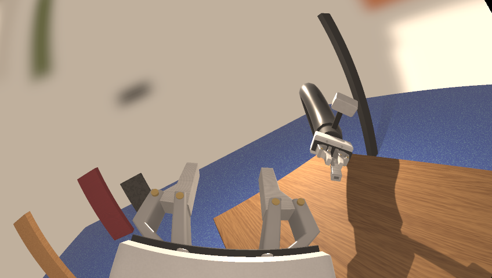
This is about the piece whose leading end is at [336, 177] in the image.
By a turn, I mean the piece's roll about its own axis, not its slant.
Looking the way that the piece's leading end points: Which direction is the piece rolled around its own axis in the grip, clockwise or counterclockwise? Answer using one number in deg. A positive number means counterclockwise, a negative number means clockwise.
-9.8
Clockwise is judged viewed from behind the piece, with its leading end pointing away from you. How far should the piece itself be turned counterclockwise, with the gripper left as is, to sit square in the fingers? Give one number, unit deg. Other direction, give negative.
9.8
